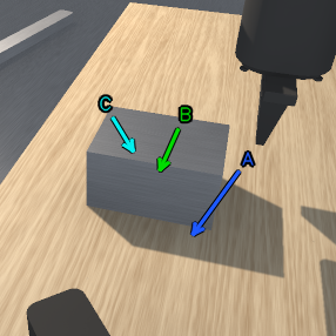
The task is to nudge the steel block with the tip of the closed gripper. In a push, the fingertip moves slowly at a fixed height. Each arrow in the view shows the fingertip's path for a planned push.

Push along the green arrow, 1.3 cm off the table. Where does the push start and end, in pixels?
From (178, 129) to (160, 169)

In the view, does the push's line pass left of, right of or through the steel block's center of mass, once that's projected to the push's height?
Through it

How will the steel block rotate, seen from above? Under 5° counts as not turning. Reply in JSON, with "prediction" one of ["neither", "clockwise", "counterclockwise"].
{"prediction": "neither"}
